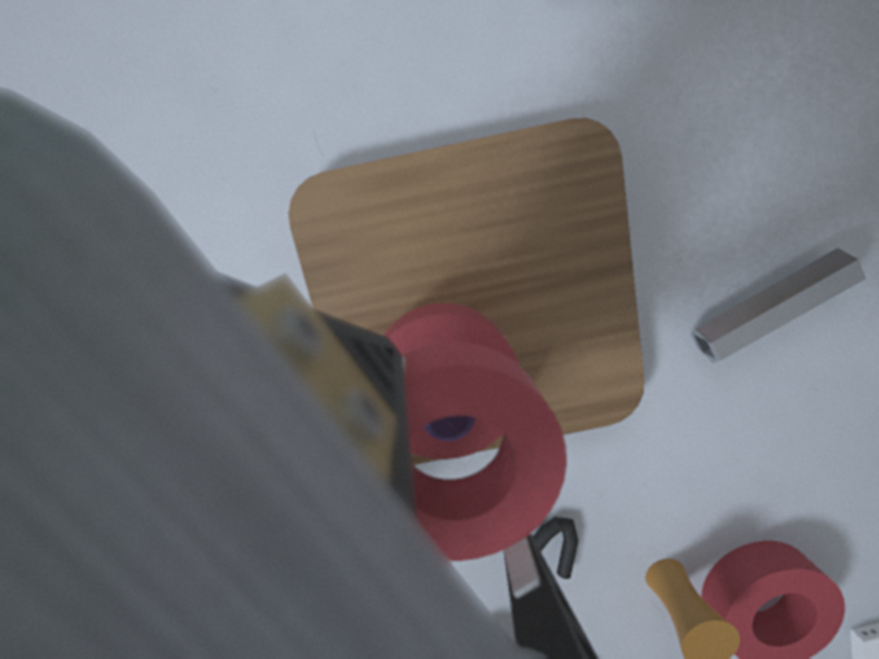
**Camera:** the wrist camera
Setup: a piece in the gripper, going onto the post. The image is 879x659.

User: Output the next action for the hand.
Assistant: It's lined up and straight, so guide it straight on.
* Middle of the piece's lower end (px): (451, 433)
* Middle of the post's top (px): (448, 419)
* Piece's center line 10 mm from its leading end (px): (455, 458)
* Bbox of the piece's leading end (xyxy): [355, 341, 546, 514]
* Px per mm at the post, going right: 4.5
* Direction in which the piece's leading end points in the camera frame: [-0.06, -0.27, 0.96]
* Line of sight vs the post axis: 26°
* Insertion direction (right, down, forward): [-0.03, -0.25, 0.97]
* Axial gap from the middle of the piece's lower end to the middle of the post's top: 6.2 mm
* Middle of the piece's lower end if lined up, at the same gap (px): (450, 432)
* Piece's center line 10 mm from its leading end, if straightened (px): (454, 457)
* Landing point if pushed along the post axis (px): (450, 420)
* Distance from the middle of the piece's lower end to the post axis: 0.3 mm
